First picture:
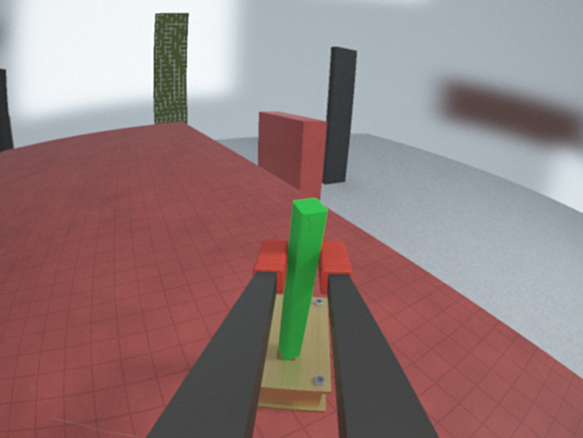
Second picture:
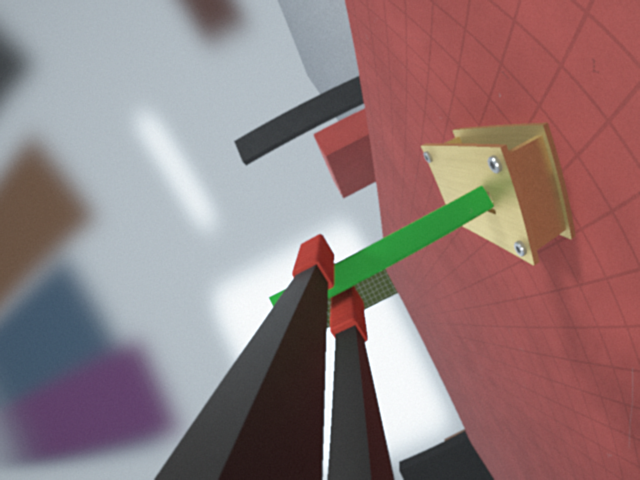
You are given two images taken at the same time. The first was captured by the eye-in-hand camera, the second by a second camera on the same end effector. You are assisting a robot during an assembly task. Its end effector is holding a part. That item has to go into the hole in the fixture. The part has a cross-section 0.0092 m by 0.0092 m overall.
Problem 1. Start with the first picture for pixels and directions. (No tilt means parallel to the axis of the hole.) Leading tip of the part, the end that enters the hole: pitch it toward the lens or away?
Toward the lens
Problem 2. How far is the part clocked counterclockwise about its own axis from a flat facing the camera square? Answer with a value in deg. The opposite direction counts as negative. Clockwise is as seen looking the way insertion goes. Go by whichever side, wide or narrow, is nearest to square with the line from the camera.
29
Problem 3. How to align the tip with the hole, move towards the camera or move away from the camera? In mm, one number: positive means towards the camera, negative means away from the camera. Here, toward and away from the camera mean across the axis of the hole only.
0.6
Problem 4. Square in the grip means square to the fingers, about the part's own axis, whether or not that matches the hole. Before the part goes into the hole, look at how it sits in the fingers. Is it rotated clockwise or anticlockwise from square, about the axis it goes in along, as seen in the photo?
It's rotated anticlockwise from square.
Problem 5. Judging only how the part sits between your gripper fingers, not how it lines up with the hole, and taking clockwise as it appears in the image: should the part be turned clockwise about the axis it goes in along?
Yes
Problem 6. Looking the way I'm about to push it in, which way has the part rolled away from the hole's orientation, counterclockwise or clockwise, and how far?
Counterclockwise, 26°.
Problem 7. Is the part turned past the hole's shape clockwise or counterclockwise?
counterclockwise
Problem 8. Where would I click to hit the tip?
[288, 351]
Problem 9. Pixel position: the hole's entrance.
[286, 353]
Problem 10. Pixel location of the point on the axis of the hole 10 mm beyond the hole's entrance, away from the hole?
[287, 340]
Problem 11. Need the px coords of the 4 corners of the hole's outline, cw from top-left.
[277, 345], [296, 347], [295, 360], [276, 359]
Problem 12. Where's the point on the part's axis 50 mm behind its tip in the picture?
[299, 282]
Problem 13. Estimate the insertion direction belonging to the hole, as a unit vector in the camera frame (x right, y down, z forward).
[-0.05, 0.90, 0.42]
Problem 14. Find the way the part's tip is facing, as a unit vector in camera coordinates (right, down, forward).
[-0.09, 0.85, 0.53]
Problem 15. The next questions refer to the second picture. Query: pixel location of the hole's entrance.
[486, 201]
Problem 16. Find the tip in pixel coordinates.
[483, 199]
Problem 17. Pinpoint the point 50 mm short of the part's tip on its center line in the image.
[368, 262]
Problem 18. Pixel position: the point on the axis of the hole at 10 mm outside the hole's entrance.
[465, 213]
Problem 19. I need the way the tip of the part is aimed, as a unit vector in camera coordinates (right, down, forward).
[0.89, -0.45, 0.05]
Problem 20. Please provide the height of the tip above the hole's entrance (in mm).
0.8 mm
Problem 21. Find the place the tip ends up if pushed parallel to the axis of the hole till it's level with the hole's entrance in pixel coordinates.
[484, 198]
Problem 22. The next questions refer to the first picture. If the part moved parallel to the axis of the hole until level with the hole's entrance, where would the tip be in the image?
[288, 352]
